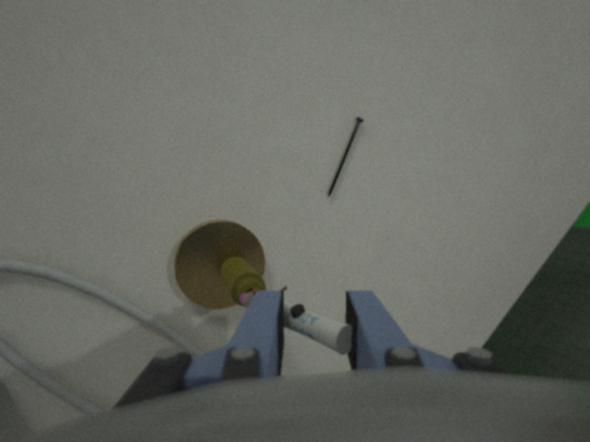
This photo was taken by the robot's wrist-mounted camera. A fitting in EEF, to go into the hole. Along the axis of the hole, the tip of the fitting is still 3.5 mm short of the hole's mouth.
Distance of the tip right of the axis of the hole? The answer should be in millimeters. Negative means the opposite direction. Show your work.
Tip at (243, 297), hole at (251, 293)
Gap along the axis ≈ 3.5 mm
Pushed straight in, it lands at (241, 294)
Its miss has a component of 9.9 px left
Scale that way ≈ 2.44 px/mm
Offset = 9.9 / 2.44 = 4.1 mm
Answer: -4.1
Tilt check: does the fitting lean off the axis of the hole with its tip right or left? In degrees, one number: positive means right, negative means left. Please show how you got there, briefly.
Tip at (243, 297)
50 mm back along its center line: (335, 335)
If it were straight, that would be at (278, 353)
The difference has a component of 62.3 px right
At about 3.33 px/mm, that's 62.3 / 3.33 = 18.7 mm
Its rear end leans asin(18.7 / 50) = 22° that way, so its tip points left
Answer: -22
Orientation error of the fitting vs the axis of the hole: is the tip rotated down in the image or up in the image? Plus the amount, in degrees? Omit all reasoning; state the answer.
Down, 1°
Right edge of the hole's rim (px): (256, 293)
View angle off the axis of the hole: 21°
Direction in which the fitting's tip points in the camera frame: [-0.67, -0.09, 0.74]
